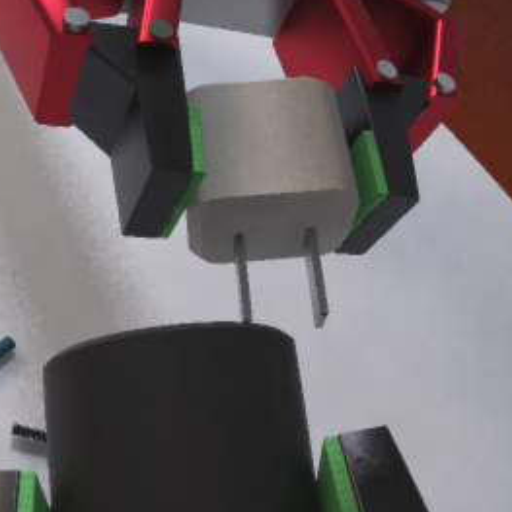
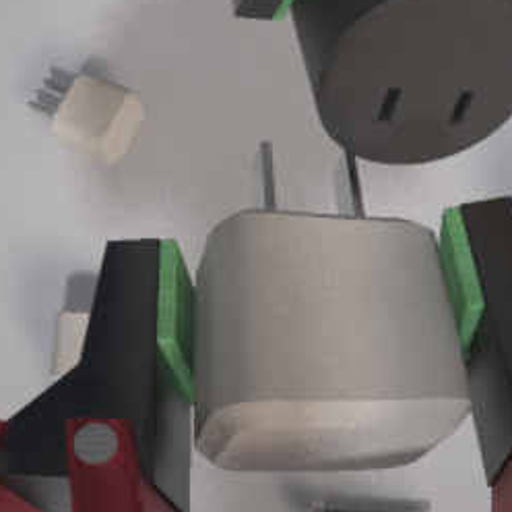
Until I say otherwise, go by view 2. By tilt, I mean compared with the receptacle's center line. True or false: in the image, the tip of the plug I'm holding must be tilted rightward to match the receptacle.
False

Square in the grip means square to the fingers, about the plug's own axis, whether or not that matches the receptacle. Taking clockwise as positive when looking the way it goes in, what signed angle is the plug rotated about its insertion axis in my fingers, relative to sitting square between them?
19°

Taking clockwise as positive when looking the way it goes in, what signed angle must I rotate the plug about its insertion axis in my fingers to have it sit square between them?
-19°

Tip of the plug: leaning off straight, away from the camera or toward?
Toward

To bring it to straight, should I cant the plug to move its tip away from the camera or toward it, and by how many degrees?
Tip away from the camera, 3°

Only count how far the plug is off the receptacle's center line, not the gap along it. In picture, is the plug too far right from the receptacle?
No
